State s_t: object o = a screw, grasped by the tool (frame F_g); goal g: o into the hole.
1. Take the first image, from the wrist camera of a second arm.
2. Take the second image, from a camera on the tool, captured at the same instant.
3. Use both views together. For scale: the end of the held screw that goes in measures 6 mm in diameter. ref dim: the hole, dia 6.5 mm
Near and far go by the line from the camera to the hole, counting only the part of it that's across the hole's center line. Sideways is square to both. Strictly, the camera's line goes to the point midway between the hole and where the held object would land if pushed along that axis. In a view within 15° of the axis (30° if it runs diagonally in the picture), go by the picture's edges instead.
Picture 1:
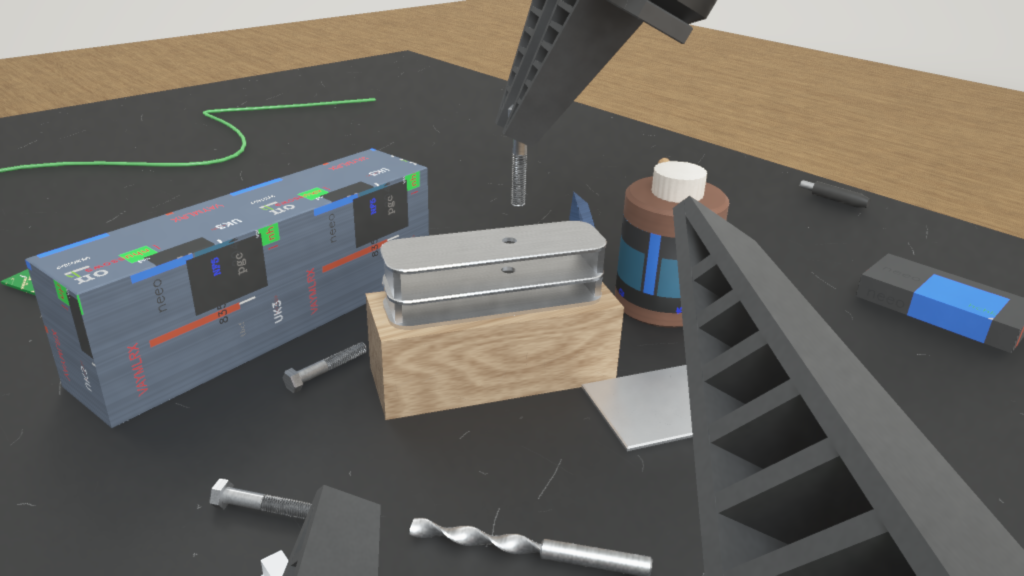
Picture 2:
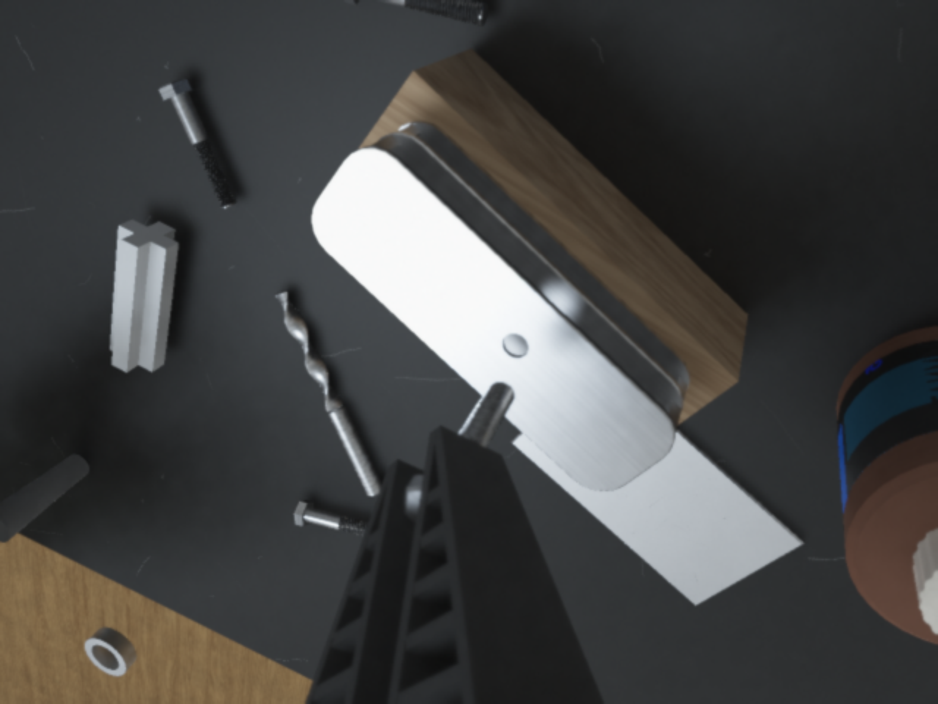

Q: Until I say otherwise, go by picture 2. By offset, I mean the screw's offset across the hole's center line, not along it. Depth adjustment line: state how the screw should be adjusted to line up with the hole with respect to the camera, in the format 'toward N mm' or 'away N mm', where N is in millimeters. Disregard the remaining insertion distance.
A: toward 1 mm
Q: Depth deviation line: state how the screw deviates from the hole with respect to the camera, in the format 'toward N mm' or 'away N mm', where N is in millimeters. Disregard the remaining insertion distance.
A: away 1 mm
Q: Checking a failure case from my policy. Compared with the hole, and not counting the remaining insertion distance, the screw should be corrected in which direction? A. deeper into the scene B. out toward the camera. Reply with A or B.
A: B
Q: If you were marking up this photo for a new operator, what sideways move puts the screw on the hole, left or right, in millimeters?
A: Left, 3 mm
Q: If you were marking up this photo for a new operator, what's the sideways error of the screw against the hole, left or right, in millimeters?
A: Right, 3 mm
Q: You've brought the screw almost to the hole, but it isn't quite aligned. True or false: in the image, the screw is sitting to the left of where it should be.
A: False
